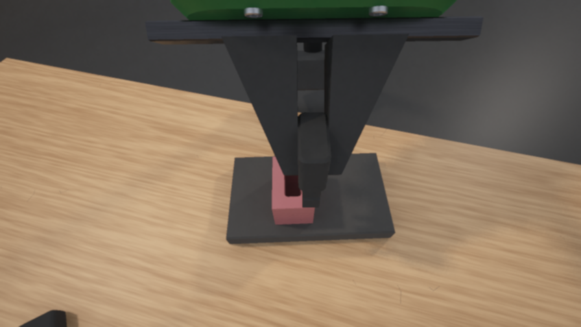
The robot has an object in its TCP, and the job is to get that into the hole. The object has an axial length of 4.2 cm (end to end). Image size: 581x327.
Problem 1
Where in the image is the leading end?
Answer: (310, 191)
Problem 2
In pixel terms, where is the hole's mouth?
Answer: (292, 180)
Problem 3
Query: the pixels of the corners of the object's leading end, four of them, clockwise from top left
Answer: (301, 176), (317, 176), (319, 207), (302, 207)
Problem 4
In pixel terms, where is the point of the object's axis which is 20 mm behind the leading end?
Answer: (311, 169)
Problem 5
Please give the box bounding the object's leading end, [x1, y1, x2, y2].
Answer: [301, 176, 319, 207]
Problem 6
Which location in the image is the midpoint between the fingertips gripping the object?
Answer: (311, 171)
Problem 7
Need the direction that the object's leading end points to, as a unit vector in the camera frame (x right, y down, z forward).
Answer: [0.01, 0.54, 0.84]
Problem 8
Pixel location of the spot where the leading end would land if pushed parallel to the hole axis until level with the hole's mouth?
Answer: (309, 204)
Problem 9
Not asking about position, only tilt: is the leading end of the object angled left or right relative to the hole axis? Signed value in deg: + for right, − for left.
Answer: 0
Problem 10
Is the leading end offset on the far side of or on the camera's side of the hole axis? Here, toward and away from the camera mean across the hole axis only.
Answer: camera's side
